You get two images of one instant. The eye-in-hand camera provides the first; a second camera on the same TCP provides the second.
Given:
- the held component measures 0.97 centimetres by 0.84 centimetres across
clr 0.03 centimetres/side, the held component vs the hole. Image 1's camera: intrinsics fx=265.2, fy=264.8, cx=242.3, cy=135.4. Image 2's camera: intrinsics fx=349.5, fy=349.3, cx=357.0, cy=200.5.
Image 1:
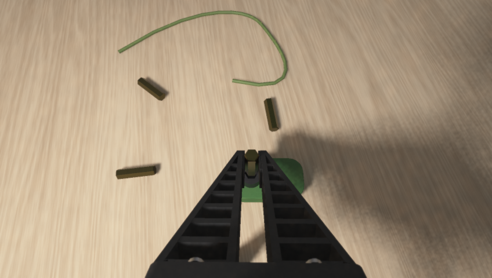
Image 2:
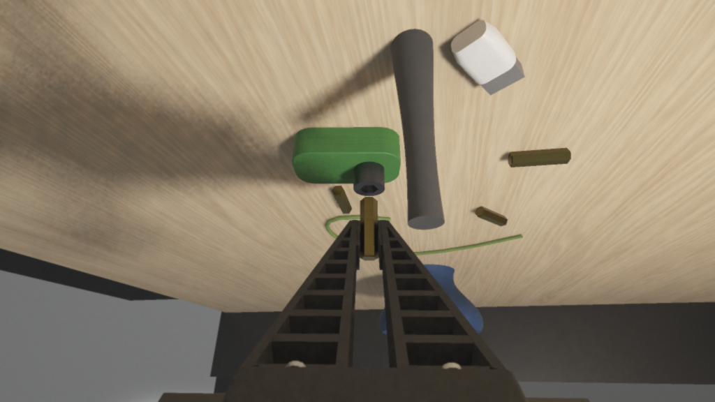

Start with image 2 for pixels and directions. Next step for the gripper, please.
It's lined up and straight, so guide it straight in.
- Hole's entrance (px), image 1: [251, 173]
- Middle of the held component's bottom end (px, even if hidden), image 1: [251, 170]
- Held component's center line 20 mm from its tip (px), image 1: [251, 162]
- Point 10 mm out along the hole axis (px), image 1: [251, 169]
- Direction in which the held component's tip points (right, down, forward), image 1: [0.03, 0.42, 0.91]
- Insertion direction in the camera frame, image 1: [0.02, 0.42, 0.91]
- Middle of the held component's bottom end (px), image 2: [368, 199]
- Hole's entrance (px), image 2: [369, 189]
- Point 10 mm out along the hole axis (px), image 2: [369, 205]
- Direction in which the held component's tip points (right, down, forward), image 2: [0.01, -0.90, 0.44]
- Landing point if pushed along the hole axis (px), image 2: [368, 189]
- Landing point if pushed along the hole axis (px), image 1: [251, 173]
